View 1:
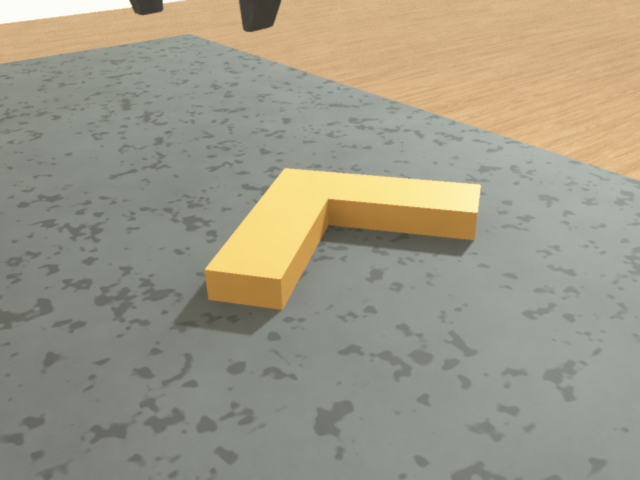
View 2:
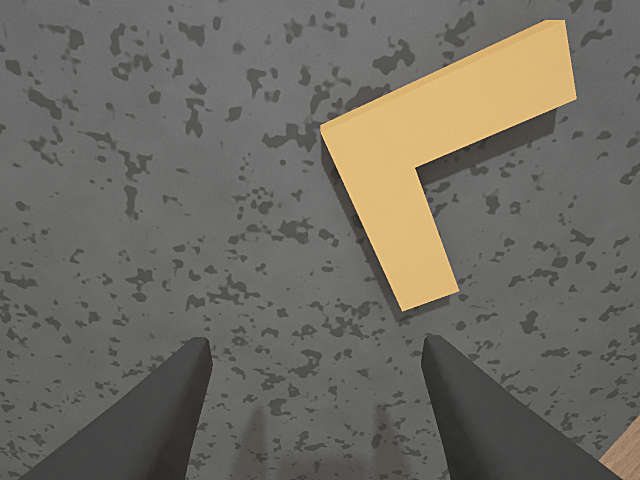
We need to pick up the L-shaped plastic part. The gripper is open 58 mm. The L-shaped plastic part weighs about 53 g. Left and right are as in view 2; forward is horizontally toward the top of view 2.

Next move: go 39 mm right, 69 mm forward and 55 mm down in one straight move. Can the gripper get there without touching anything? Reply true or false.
true
